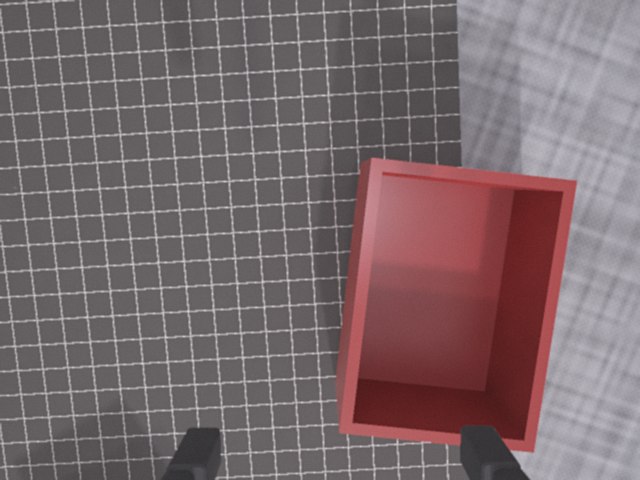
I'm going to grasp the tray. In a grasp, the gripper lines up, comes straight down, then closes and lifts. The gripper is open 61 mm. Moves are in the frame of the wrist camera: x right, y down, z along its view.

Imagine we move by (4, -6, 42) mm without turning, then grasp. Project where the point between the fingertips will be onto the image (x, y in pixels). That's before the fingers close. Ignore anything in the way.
(346, 377)

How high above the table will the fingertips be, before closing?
50 mm

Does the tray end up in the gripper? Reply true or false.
false
